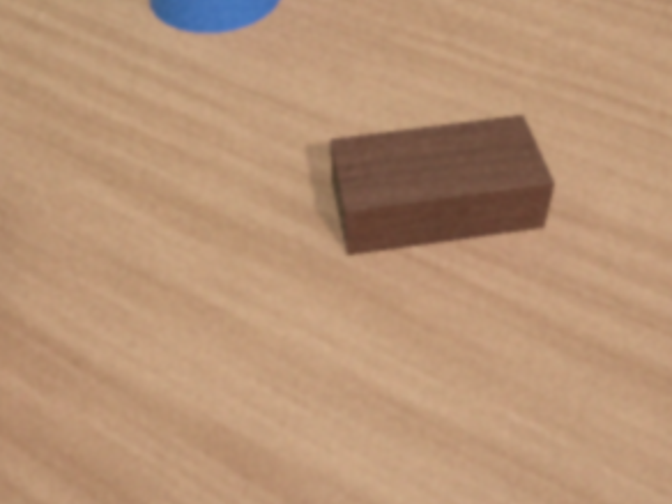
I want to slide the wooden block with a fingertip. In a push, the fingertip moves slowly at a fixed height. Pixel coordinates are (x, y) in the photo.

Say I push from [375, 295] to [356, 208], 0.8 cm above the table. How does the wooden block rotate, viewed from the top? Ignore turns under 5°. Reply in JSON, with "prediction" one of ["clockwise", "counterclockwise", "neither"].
{"prediction": "clockwise"}

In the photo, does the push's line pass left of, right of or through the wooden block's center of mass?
Left of it

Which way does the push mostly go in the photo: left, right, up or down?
up
